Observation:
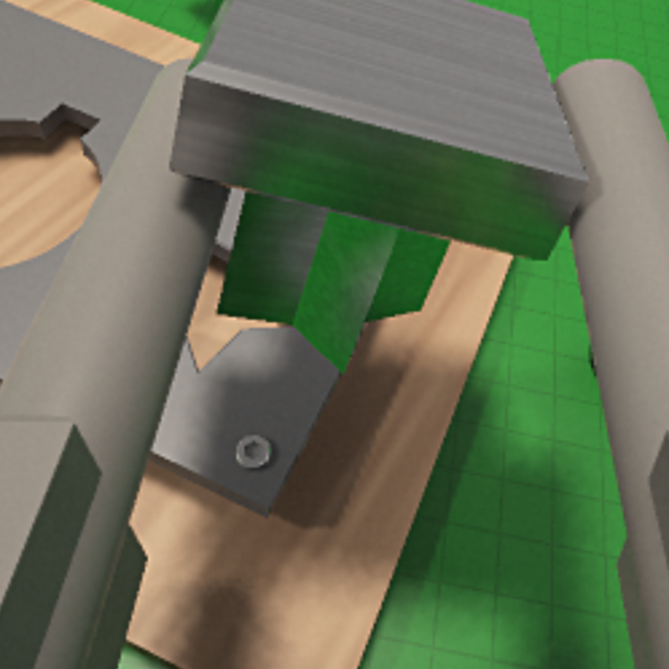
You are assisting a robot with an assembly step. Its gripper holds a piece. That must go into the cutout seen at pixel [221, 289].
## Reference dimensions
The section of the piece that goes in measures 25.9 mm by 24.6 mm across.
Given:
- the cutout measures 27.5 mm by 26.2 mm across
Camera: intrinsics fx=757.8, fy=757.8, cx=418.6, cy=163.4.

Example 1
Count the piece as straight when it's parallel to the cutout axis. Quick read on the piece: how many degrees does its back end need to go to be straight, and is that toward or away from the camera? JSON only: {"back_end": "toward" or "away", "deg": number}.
{"back_end": "toward", "deg": 13}

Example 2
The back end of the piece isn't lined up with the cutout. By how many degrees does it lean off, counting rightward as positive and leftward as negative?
+10°

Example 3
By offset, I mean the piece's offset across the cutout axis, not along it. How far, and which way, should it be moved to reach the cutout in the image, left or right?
13.2 mm left

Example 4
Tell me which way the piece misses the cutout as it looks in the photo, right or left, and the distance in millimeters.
Right, 13.2 millimeters

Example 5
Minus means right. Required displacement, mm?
13.2 mm

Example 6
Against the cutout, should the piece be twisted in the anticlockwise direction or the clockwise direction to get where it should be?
clockwise

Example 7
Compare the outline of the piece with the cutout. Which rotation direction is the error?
Counterclockwise

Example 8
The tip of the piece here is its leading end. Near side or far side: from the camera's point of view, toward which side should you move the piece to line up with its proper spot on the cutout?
Far side

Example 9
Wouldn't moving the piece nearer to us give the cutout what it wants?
No
